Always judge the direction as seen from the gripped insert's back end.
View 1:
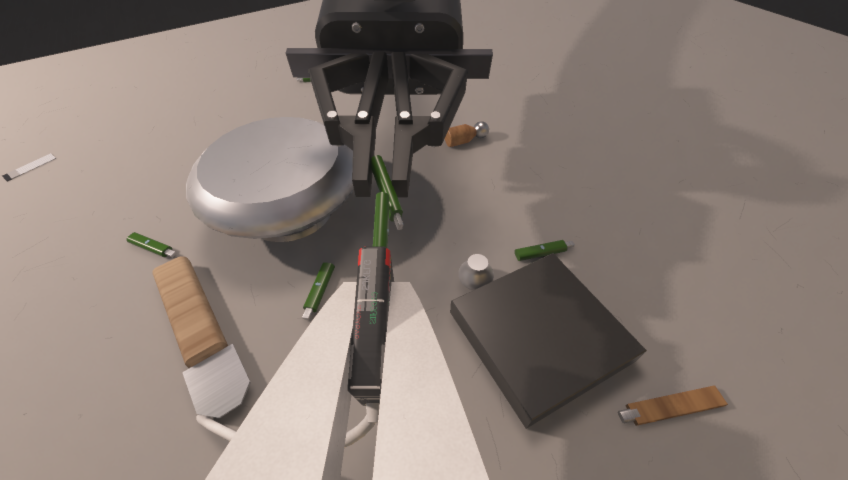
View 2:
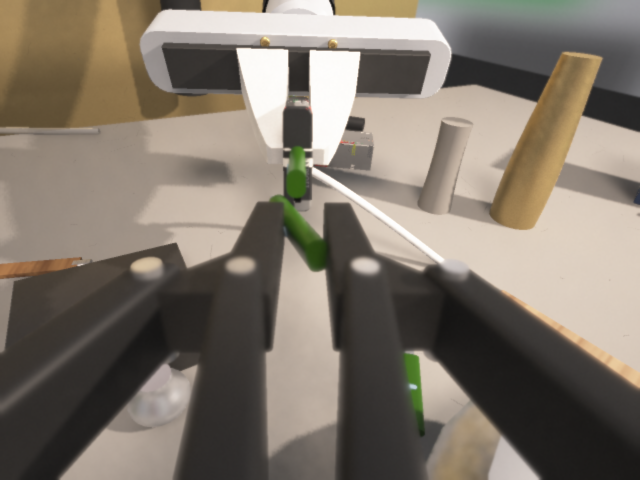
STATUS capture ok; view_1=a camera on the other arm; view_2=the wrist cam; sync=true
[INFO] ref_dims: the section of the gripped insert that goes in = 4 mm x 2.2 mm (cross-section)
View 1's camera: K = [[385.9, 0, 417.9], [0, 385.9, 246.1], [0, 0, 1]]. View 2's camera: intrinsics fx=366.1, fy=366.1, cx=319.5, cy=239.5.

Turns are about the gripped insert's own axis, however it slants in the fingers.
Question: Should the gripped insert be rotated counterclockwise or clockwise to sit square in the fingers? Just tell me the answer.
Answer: clockwise
